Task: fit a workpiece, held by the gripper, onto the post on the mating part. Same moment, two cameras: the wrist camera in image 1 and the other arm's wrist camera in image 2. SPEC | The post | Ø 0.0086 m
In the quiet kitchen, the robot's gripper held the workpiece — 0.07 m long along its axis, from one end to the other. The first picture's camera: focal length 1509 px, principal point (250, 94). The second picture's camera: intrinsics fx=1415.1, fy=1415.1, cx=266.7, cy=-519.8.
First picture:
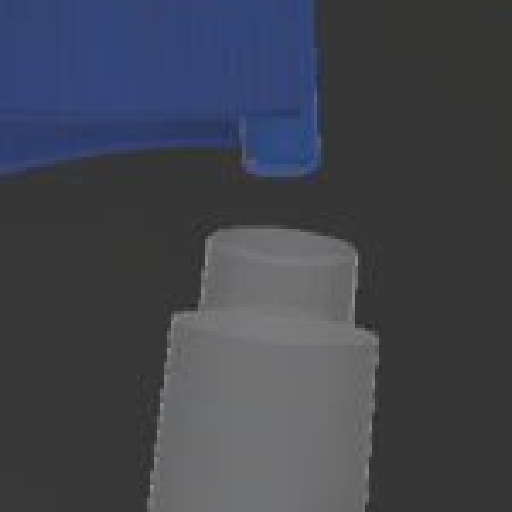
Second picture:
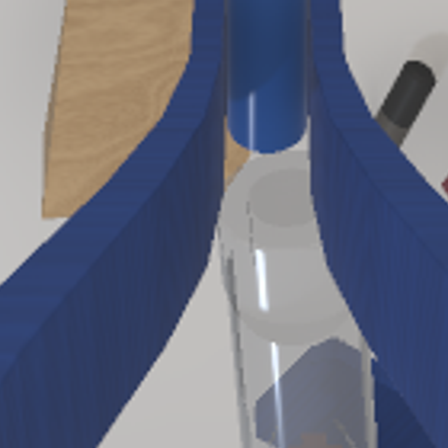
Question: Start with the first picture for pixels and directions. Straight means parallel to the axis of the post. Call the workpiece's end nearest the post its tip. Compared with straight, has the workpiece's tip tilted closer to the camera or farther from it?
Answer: Farther from the camera.

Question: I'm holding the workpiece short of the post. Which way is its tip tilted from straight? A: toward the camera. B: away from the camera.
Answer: B

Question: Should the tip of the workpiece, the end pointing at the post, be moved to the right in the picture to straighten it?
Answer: No

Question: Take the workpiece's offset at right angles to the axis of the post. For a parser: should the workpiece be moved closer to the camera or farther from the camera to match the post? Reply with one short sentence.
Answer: It should be moved farther from the camera.

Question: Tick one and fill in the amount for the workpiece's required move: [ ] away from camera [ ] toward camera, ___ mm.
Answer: Away from camera, 2 mm

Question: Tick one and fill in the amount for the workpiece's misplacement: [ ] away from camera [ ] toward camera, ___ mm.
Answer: Toward camera, 2 mm
